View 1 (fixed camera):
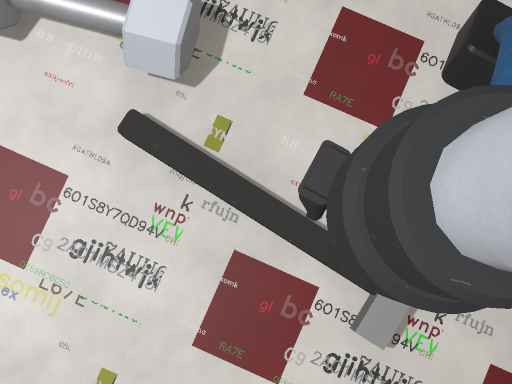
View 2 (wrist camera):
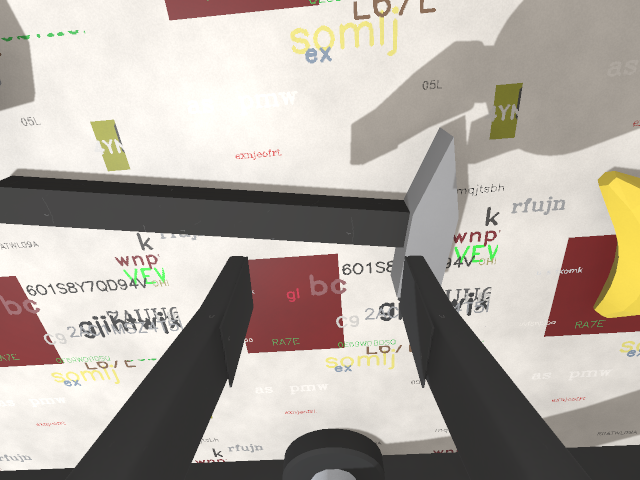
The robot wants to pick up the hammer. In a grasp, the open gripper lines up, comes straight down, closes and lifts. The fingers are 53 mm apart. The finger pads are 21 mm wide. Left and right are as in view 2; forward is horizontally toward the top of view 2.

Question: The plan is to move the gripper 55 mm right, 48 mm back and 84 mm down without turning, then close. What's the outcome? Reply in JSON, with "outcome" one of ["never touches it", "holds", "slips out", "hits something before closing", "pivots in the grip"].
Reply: {"outcome": "holds"}
